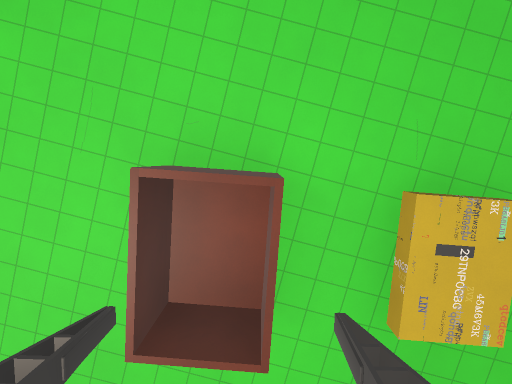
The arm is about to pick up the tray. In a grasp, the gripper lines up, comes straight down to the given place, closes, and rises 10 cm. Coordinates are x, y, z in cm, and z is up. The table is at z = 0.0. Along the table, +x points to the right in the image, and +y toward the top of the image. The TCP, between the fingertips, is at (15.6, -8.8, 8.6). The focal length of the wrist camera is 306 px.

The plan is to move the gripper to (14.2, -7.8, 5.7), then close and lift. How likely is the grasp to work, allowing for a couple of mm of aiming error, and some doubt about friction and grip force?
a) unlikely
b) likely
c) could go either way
c

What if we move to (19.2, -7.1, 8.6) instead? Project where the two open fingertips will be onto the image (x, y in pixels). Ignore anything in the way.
(208, 272) and (432, 278)

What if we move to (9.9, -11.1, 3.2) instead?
(64, 304) and (211, 309)
